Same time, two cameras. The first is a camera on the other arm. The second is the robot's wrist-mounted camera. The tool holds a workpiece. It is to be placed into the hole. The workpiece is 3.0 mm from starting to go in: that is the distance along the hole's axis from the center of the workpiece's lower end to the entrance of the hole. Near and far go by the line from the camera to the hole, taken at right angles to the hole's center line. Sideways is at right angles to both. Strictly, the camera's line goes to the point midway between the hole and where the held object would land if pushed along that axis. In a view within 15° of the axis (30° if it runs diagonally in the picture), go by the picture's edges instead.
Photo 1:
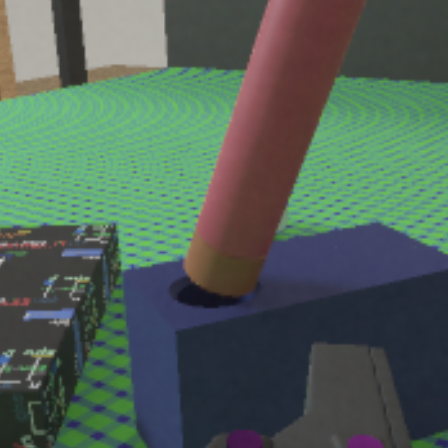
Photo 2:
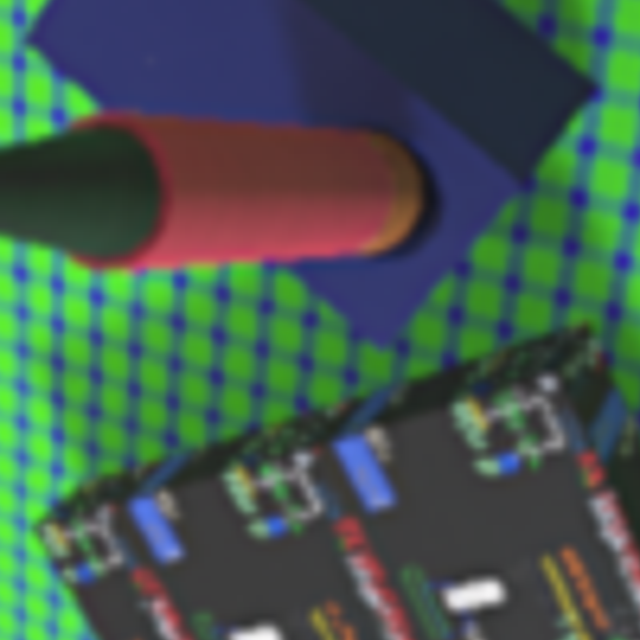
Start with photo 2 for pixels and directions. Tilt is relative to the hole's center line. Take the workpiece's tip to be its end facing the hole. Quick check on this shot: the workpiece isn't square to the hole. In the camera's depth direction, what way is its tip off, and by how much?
Away from the camera, 13°
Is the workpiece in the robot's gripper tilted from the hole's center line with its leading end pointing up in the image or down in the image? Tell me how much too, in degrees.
down, 16°
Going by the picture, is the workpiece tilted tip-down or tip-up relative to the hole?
tip-down
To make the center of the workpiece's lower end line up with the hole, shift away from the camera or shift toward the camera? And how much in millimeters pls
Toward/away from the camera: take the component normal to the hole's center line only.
away, 0.8 mm
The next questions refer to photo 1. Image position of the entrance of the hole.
(214, 288)
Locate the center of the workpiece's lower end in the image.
(218, 277)
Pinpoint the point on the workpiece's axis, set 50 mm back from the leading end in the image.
(288, 80)
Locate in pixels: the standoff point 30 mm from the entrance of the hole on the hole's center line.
(209, 167)
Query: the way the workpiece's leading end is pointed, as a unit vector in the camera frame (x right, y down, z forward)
[-0.29, 0.81, 0.50]
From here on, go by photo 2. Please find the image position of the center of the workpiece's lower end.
(367, 191)
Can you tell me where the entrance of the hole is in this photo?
(376, 192)
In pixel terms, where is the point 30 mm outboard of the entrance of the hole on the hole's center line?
(296, 268)
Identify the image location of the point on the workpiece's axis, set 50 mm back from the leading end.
(207, 191)
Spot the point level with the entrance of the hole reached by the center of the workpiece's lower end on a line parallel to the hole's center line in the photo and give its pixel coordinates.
(375, 185)
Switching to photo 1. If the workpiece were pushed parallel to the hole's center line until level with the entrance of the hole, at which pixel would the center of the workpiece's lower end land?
(219, 288)
